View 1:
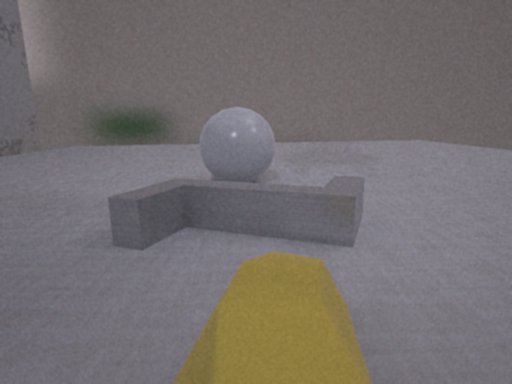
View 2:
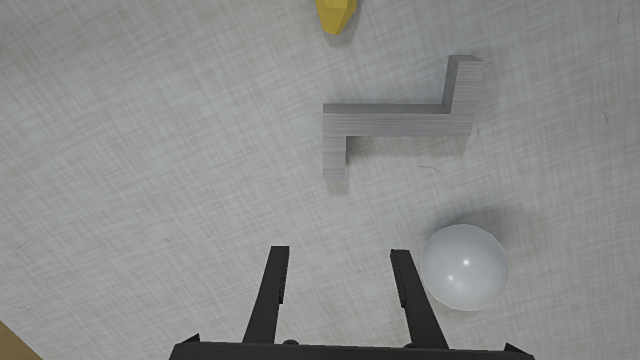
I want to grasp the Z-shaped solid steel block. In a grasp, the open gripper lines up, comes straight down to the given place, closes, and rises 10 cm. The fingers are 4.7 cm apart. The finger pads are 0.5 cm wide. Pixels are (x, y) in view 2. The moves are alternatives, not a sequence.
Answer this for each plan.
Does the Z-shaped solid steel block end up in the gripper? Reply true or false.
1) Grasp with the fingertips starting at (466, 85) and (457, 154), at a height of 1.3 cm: false
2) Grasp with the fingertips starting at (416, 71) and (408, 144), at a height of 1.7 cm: true
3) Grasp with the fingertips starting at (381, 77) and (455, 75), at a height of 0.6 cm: false
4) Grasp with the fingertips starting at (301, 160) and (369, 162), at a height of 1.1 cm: true
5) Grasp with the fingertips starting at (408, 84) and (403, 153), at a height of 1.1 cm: true
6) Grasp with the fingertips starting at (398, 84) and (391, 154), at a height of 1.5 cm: true
